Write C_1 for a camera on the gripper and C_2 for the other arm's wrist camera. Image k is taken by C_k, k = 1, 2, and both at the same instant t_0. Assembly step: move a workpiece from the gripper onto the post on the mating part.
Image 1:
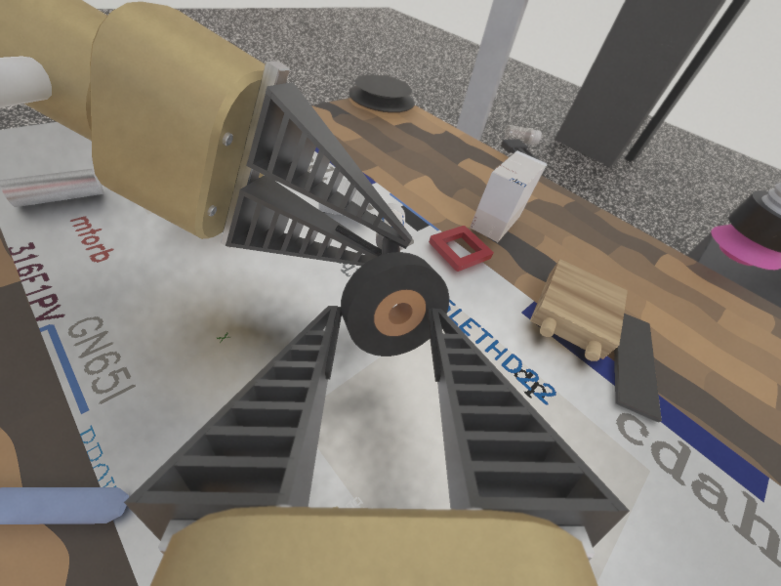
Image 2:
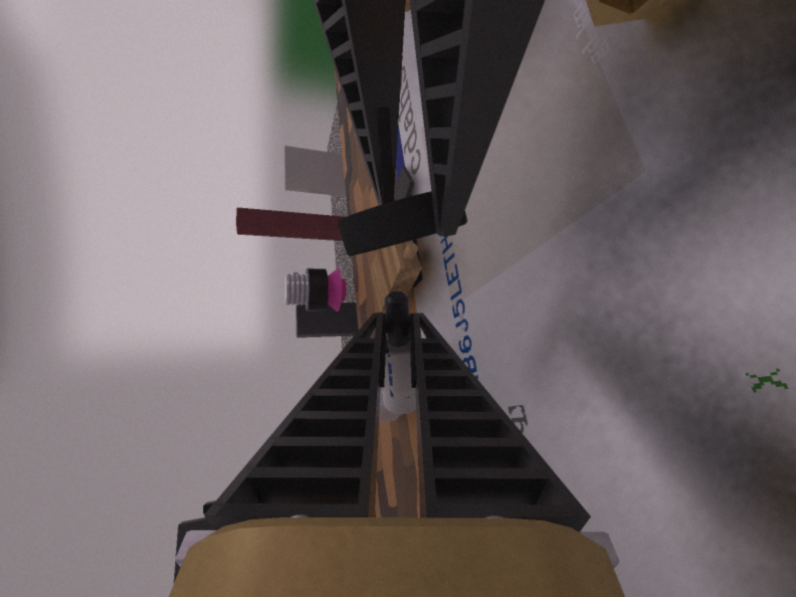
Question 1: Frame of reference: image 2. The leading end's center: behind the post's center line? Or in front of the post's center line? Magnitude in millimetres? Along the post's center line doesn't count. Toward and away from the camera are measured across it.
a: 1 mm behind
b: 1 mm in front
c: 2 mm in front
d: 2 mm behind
d
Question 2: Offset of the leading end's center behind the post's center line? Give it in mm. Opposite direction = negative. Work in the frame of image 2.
2
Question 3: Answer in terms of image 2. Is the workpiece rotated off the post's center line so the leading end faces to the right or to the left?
right
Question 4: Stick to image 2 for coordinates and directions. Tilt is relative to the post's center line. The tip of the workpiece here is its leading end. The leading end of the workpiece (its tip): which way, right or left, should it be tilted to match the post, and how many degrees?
Left, 13°
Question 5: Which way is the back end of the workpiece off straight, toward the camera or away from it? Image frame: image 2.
Away from the camera, by 16°.
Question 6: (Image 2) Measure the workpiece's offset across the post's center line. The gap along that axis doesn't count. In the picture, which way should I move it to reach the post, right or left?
left
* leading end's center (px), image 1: [390, 298]
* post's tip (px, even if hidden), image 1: [390, 262]
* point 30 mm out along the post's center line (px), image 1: [390, 303]
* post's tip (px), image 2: [396, 294]
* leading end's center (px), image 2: [407, 240]
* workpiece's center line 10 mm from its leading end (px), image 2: [399, 211]
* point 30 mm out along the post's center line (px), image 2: [391, 213]
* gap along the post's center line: 20 mm
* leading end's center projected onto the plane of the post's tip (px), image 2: [408, 291]
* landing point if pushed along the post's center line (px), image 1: [390, 272]
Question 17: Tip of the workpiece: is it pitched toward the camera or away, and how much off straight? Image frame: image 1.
Away, 4°
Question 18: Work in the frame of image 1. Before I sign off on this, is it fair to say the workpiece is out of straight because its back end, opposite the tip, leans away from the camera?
No
